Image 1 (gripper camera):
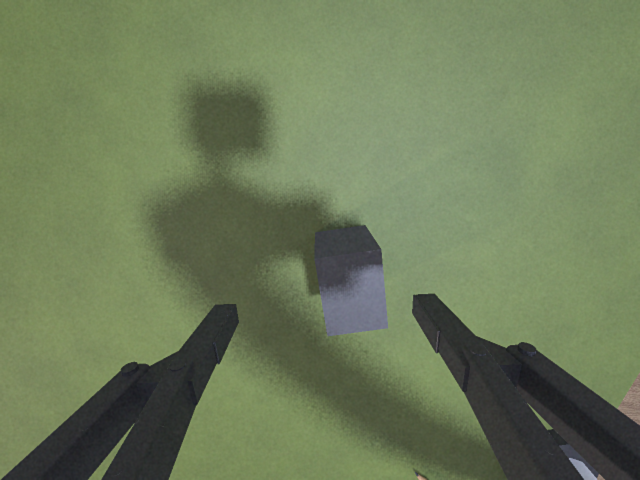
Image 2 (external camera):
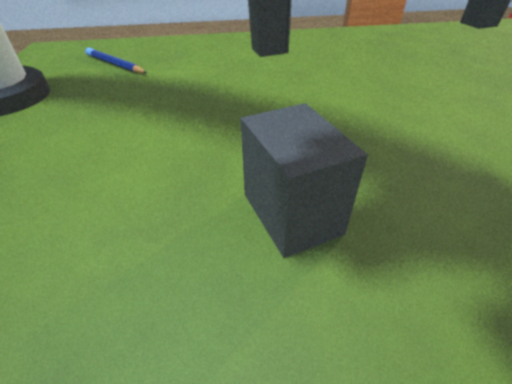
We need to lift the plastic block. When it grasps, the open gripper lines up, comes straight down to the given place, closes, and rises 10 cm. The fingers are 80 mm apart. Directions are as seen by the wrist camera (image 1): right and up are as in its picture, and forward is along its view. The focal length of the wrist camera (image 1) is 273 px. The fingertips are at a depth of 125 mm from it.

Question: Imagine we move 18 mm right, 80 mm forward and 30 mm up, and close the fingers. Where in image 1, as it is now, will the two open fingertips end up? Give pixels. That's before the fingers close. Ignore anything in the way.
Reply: (293, 244) and (400, 238)

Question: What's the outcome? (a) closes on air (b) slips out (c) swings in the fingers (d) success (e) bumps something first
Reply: d

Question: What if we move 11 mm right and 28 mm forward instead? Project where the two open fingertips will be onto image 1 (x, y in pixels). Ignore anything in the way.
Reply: (272, 299) and (415, 292)

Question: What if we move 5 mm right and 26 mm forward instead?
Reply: (260, 300) and (405, 292)
